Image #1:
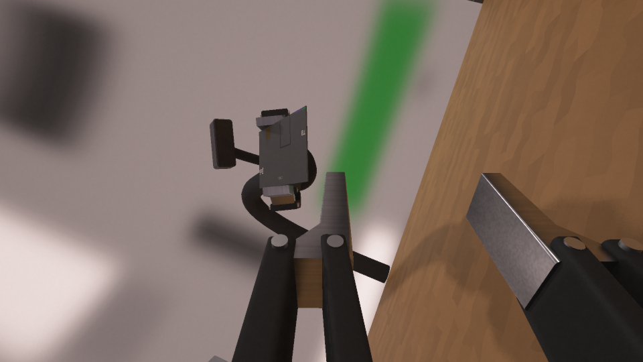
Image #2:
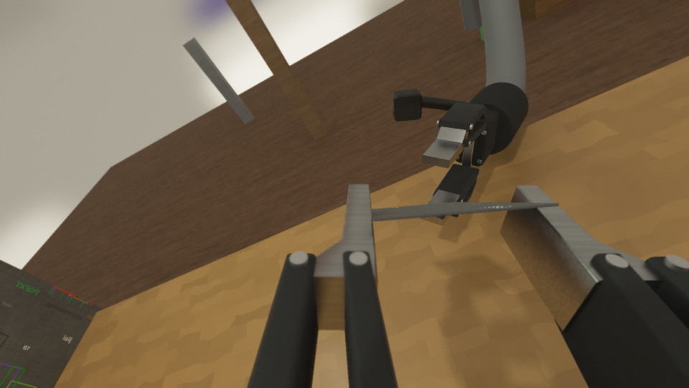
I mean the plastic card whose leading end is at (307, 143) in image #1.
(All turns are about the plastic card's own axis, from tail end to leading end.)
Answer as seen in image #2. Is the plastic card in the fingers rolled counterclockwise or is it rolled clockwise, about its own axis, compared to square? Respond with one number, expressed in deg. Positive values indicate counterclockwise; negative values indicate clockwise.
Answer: +5.2

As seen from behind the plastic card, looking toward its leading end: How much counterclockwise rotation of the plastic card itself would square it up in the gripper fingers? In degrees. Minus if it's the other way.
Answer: -5.2

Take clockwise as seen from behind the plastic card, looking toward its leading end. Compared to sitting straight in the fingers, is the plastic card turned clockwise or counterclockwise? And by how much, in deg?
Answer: counterclockwise, 5.2 deg

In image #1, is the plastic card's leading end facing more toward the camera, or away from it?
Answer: toward

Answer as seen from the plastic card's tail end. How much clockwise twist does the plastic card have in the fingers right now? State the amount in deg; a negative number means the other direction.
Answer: -5.2
